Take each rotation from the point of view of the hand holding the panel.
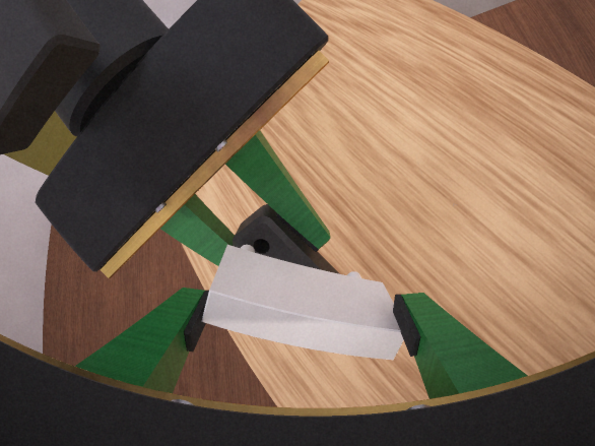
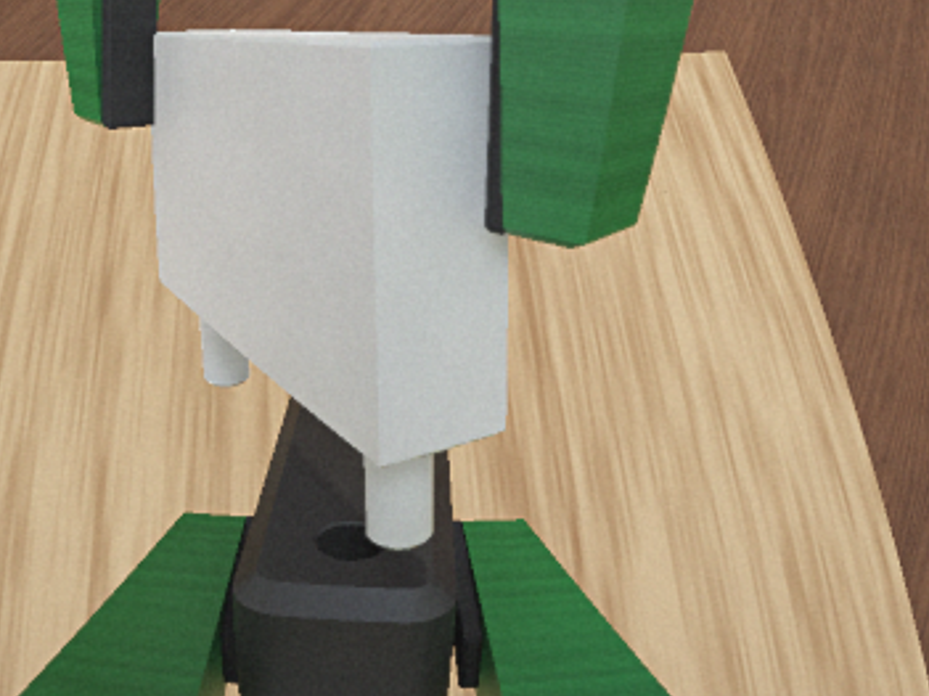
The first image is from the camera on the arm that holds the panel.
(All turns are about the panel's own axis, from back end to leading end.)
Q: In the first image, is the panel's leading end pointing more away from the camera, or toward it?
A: Away
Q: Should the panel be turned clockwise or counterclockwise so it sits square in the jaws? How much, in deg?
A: Counterclockwise, 16 deg
